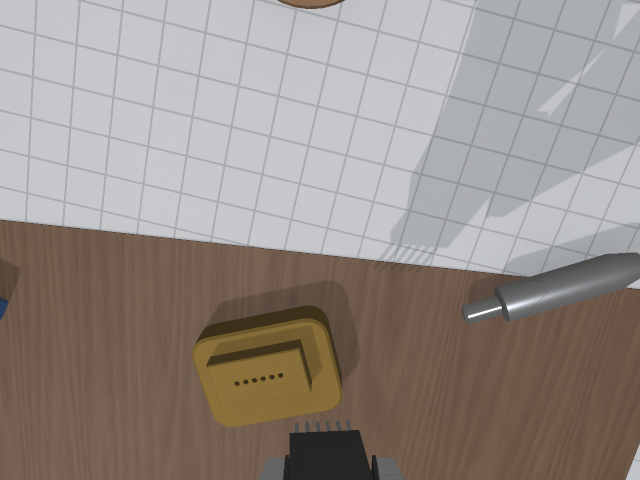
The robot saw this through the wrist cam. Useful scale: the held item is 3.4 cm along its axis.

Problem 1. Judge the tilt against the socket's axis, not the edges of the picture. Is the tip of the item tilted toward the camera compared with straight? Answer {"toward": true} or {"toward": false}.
{"toward": false}

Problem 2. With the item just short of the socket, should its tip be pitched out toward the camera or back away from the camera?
Out toward the camera

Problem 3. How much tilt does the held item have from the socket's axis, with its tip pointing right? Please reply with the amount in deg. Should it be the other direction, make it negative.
-3.4

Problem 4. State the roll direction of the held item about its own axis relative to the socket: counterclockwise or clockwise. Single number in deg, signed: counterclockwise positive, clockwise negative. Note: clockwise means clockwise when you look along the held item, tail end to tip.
-12.6
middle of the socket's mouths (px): [258, 379]
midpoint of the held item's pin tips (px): [322, 423]
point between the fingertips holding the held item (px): [330, 470]
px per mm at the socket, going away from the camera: 3.1
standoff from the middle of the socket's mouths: 15.8 mm
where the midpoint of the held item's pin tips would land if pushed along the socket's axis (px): [323, 384]
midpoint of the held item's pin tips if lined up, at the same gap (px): [249, 417]
